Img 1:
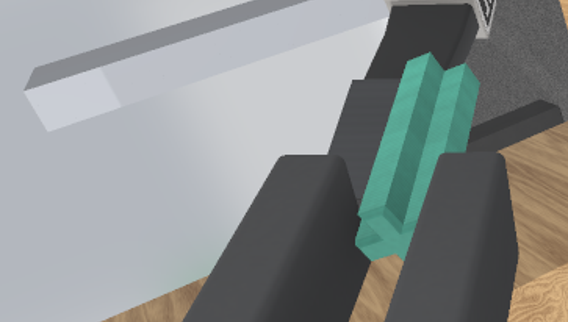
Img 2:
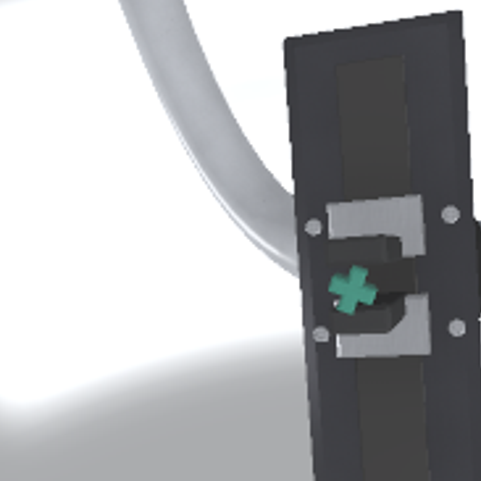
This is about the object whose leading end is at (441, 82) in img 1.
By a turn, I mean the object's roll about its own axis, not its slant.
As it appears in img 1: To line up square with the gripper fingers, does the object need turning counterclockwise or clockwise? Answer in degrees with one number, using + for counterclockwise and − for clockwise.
-23
